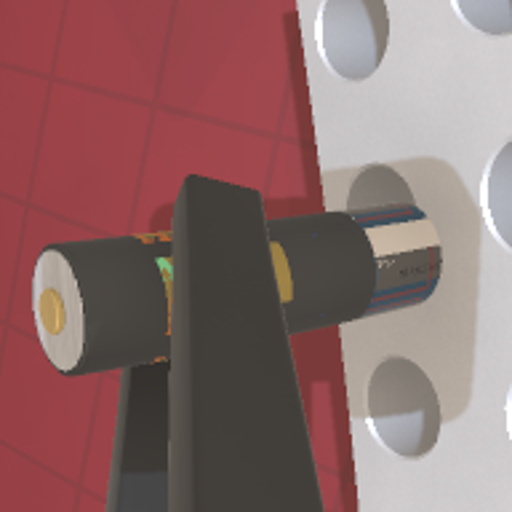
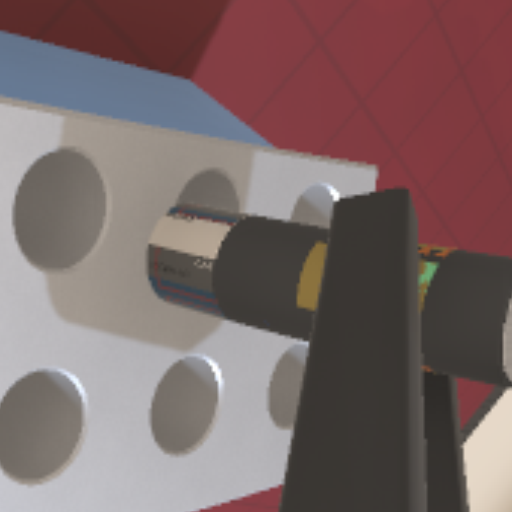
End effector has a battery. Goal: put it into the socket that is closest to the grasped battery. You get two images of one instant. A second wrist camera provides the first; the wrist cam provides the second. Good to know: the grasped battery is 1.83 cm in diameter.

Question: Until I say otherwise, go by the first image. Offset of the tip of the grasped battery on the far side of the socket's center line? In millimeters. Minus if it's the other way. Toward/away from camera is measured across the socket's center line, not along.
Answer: -6
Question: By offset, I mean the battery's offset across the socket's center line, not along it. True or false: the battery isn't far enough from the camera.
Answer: True
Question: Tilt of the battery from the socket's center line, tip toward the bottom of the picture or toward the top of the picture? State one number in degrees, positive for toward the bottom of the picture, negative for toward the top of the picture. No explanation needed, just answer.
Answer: 0
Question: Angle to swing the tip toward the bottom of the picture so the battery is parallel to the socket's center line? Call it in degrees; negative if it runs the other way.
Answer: 0
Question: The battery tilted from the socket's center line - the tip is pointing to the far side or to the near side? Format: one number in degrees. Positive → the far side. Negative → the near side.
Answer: 0
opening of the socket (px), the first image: (377, 218)
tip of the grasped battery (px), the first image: (405, 254)
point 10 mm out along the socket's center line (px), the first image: (335, 225)
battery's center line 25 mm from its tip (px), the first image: (292, 275)
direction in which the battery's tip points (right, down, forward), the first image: [0.85, 0.01, 0.53]
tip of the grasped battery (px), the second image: (181, 253)
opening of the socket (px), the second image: (209, 222)
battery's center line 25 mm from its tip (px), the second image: (294, 279)
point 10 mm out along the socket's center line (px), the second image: (252, 230)
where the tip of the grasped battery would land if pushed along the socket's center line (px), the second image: (180, 253)
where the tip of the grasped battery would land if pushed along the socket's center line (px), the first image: (405, 254)
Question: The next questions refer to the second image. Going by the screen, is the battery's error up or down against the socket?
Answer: The error is down on the screen.
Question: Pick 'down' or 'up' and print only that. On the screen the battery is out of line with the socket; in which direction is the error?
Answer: down
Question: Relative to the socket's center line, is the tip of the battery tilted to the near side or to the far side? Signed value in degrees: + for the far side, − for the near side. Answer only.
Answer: 0
